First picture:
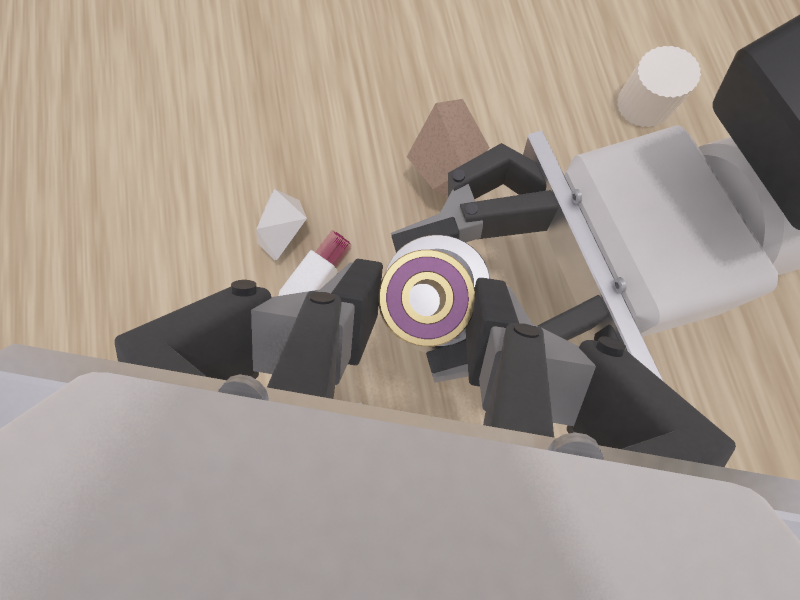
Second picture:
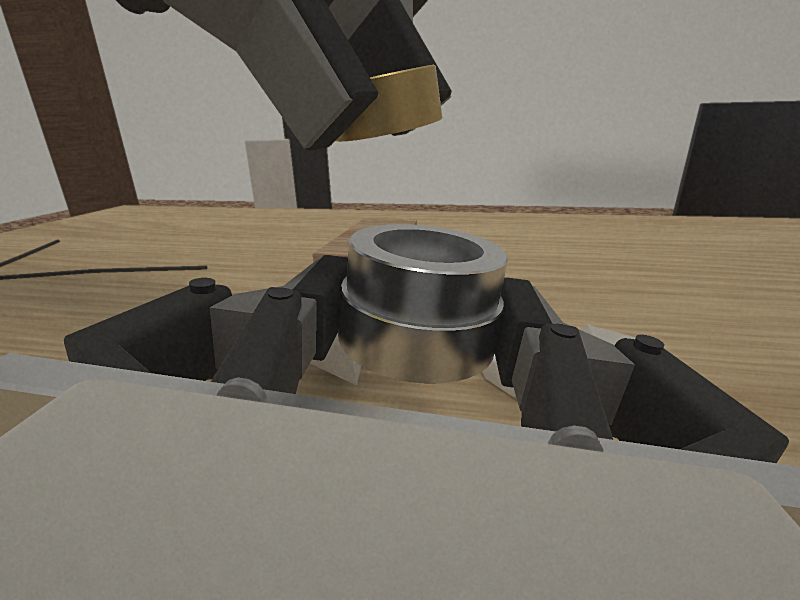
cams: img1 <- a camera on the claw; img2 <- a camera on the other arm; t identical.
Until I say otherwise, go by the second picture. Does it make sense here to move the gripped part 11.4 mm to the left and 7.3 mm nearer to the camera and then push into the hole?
Not yet. That move goes the wrong way. Tilt the gripped part's tail end 16° to the right and 5° further from the camera, pivoting on its leading end. Shift the gripped part 11.4 mm to the right and 7.3 mm nearer to the camera. Then slide it straight in.
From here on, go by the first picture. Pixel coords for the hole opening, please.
(436, 282)
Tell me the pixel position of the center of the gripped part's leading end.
(422, 300)
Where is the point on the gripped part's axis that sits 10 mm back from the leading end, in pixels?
(427, 297)
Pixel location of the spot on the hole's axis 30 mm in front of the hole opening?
(433, 242)
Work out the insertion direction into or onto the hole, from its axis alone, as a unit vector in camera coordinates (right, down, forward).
[0.11, 0.31, 0.95]
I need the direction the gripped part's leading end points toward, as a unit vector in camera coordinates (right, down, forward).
[-0.06, 0.07, 1.00]
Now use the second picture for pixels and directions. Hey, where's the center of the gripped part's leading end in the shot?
(388, 128)
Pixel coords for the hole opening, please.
(428, 244)
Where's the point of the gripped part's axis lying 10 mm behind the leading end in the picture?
(378, 76)
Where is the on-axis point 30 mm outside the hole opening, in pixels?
(448, 93)
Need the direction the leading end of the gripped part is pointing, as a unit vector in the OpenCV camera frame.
[0.19, 0.87, 0.46]
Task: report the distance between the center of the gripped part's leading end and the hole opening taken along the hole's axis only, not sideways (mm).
22.5
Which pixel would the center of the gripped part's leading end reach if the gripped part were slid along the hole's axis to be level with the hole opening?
(380, 230)
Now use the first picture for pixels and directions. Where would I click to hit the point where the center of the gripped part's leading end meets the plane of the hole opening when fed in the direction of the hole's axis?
(426, 322)
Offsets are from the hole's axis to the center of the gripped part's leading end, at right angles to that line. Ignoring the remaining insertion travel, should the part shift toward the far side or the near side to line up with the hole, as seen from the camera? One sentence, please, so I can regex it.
It should shift toward the far side.
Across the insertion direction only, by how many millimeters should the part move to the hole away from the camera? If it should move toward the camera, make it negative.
+12.8 mm
